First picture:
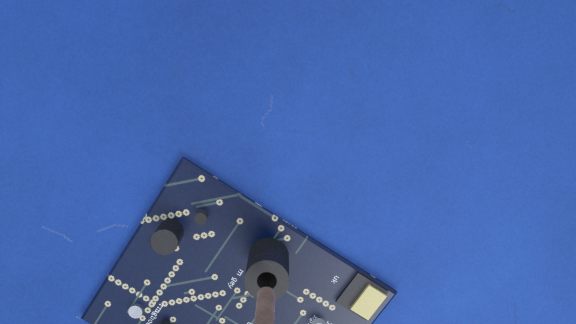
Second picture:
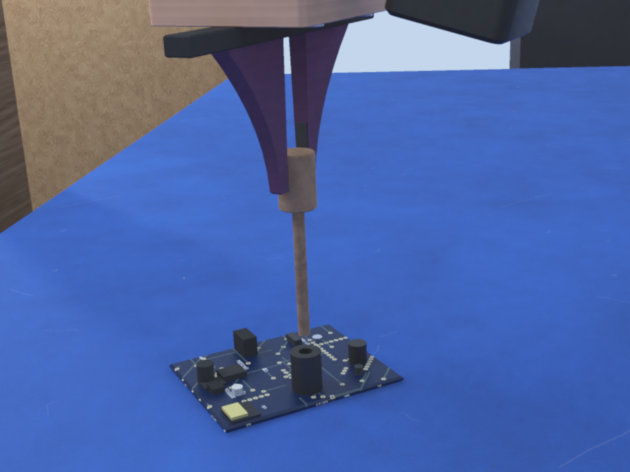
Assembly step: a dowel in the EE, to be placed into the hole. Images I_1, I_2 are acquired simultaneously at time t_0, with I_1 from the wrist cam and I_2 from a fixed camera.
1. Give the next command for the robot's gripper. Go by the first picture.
It's lined up and straight, so guide it straight in.
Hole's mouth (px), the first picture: (266, 281)
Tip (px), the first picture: (266, 294)
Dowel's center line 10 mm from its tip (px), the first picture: (264, 317)
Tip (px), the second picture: (304, 334)
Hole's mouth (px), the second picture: (305, 351)
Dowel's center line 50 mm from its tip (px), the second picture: (297, 199)
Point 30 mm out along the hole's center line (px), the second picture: (301, 273)
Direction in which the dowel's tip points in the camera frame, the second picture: [0.04, 0.95, 0.32]
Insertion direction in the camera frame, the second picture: [0.04, 0.95, 0.31]
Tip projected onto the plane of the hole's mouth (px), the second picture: (305, 351)
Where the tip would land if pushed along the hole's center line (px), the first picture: (267, 281)
